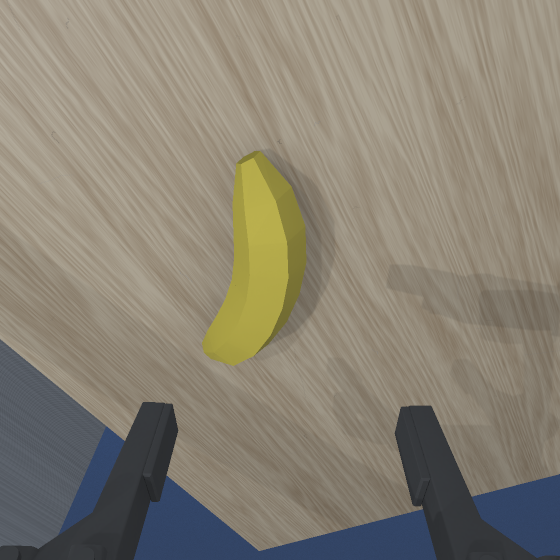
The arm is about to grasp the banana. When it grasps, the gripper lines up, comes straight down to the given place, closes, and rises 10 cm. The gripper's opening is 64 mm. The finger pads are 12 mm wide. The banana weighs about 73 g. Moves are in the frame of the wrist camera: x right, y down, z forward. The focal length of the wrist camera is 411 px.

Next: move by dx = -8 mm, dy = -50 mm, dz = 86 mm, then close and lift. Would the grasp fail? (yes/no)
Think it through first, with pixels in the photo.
Open fingertips: [202, 259] and [330, 260]
Their height above the table: 11 mm
Way in: clear.
The fingers overlap it by 19 mm from their tips.
Width at the pads: 36 mm
Once gripped, the pads press on it about 5° from head-on.
Weight: about 73 g
Center of mass: [256, 283], 16 mm horizontally from the middle of where it's gripped
The pads can hold that.
Answer: no
